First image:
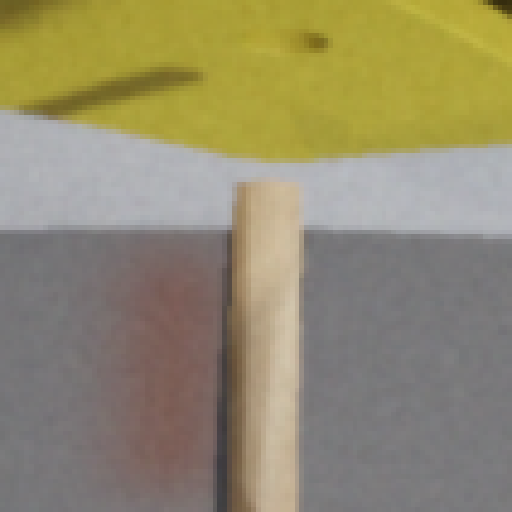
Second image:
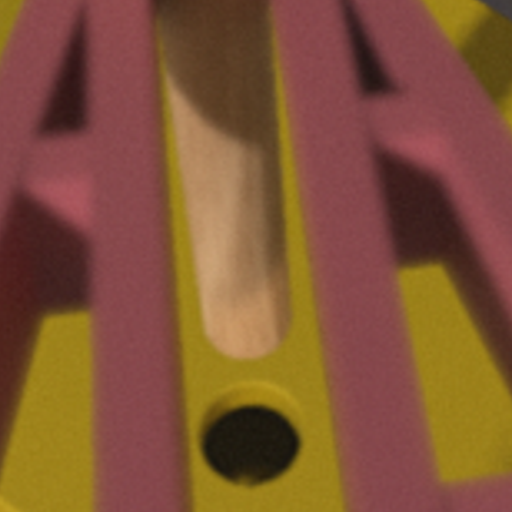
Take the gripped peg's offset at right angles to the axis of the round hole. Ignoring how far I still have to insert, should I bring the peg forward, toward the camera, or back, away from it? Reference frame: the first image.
I should bring it forward.

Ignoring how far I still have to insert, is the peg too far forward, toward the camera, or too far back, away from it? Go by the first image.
It's too far back.

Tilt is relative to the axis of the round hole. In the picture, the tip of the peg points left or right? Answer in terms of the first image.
left
